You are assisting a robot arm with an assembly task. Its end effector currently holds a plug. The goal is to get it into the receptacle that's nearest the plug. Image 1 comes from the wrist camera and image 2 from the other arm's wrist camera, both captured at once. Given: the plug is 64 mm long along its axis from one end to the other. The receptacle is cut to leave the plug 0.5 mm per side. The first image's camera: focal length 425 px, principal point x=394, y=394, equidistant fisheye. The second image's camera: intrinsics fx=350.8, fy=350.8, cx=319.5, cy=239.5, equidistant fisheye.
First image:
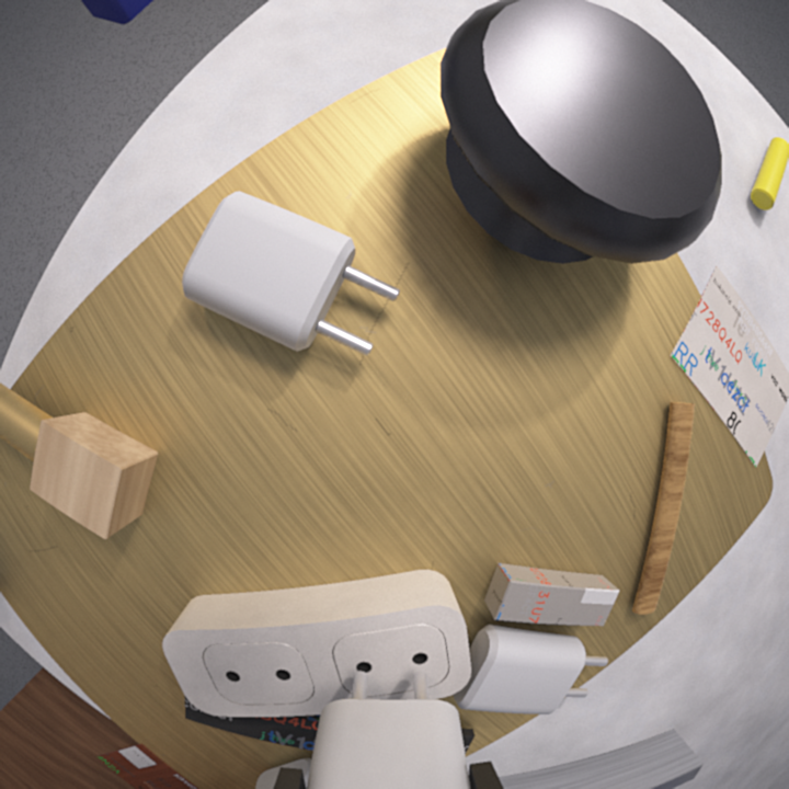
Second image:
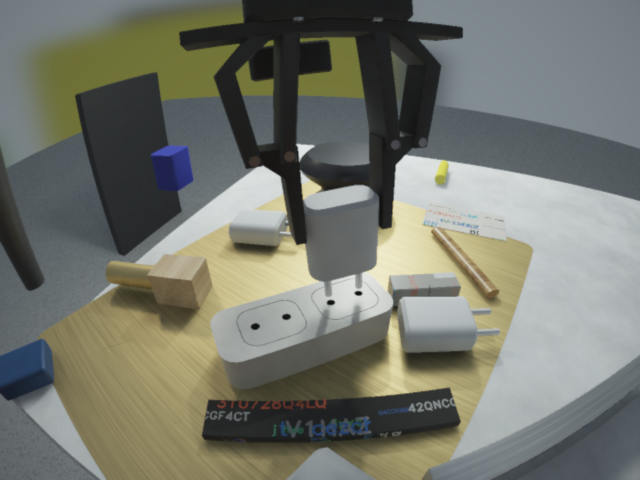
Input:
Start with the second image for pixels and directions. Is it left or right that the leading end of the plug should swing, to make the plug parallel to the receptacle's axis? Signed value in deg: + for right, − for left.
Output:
-3
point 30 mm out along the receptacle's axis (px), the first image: x=399, y=726
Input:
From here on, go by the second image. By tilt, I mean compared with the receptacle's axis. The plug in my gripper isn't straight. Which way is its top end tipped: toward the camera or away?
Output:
Toward the camera.
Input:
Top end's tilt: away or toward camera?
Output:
toward
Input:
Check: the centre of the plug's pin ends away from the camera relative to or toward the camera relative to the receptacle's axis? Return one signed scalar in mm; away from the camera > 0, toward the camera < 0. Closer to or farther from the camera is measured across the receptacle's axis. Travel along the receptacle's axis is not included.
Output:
-1
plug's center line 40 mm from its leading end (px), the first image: x=388, y=773
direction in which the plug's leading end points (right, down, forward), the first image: [0.00, -0.12, 0.99]
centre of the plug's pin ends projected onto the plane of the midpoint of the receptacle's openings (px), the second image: x=343, y=298
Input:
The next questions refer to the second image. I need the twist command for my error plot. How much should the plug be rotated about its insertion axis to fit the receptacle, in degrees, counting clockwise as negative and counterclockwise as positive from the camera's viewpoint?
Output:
9°
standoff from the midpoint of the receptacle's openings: 6 mm
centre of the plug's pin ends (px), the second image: x=343, y=291
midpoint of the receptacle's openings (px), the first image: x=392, y=663
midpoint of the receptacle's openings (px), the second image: x=344, y=297
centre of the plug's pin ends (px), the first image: x=390, y=675
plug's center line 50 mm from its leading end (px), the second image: x=340, y=221
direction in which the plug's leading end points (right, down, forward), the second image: [0.07, 0.80, 0.59]
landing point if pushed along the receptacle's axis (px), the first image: x=389, y=664
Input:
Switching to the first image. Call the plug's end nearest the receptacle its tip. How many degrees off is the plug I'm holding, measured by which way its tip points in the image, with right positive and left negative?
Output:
4°
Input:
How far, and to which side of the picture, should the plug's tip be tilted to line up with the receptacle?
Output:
4° to the left
